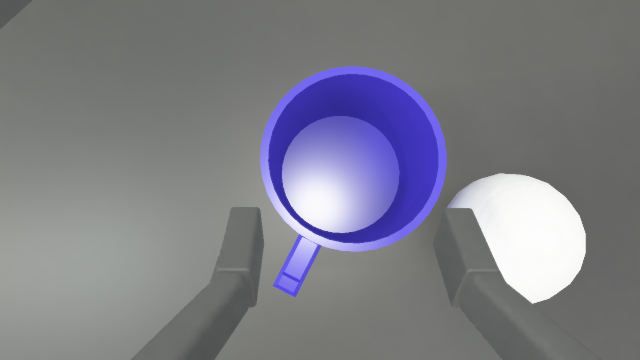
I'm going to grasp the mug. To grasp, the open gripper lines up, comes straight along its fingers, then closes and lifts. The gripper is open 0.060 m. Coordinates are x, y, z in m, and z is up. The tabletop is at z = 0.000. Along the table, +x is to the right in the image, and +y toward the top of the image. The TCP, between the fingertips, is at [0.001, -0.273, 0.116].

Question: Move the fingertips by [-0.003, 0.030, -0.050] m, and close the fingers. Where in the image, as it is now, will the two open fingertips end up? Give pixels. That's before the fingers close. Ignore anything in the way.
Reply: [270, 158] and [395, 160]

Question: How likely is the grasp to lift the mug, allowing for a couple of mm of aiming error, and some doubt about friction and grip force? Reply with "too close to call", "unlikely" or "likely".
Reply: unlikely

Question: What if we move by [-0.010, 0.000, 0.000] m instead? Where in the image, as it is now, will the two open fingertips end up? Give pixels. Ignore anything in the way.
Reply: [232, 226] and [408, 227]

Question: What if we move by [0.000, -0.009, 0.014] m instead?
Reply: [255, 259] and [454, 259]
